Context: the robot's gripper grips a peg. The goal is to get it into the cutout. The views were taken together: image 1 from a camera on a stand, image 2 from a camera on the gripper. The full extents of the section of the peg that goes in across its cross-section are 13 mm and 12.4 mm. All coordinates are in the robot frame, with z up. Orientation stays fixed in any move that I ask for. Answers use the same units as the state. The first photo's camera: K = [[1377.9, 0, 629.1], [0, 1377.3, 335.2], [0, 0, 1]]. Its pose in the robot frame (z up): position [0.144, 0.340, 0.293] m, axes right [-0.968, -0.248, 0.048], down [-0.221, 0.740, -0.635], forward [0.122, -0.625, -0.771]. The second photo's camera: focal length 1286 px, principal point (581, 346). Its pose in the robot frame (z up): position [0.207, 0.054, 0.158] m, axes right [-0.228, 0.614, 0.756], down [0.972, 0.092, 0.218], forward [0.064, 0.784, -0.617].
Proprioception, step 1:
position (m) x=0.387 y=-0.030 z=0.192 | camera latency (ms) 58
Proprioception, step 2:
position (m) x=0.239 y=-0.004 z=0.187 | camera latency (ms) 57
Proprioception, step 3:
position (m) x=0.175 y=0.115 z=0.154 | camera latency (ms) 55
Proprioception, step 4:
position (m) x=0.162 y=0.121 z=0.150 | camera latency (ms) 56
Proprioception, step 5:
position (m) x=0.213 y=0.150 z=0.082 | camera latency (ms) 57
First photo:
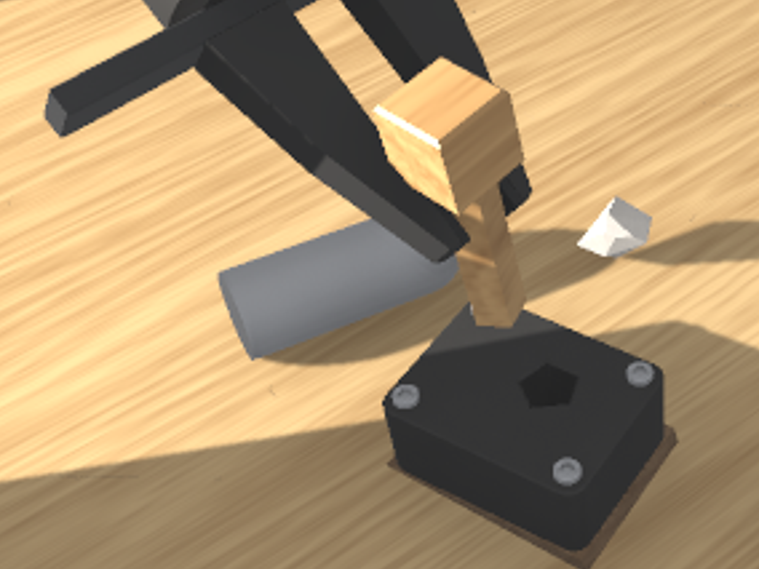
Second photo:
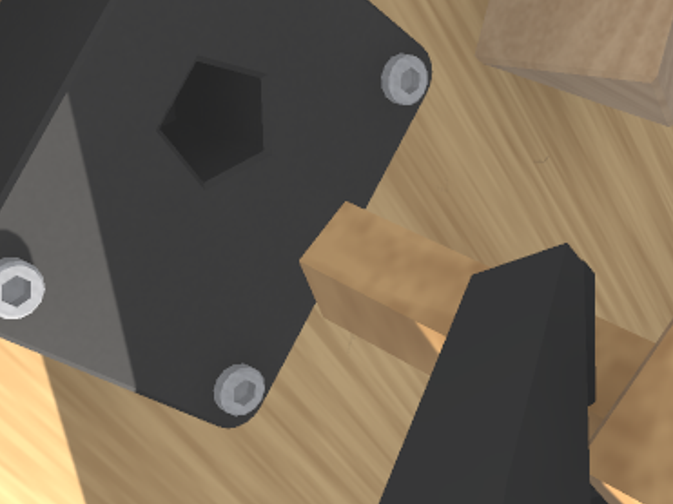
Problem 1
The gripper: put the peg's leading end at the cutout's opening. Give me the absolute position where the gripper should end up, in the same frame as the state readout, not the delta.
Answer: x=0.201 y=0.149 z=0.056
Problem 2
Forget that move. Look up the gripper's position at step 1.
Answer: x=0.387 y=-0.030 z=0.192
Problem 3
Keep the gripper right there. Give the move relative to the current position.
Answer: x=0.000 y=0.000 z=0.000
